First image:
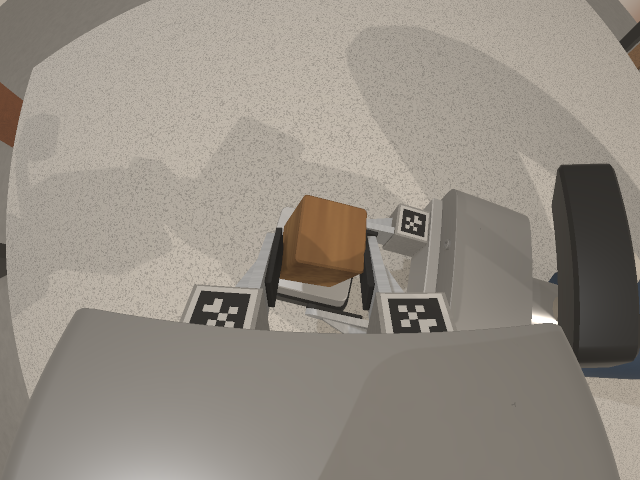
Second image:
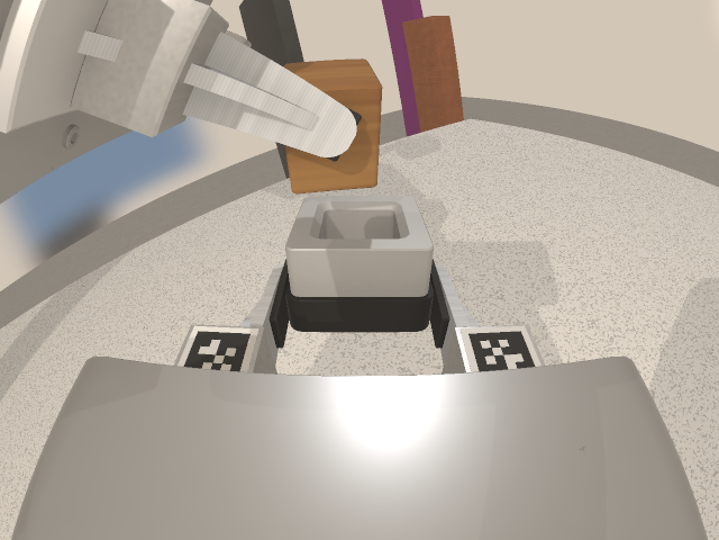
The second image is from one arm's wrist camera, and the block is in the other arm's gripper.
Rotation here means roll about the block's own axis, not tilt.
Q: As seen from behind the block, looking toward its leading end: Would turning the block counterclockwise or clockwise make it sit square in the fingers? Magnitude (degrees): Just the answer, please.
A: counterclockwise, 4°

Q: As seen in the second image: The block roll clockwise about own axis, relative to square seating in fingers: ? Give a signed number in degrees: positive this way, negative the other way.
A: 4
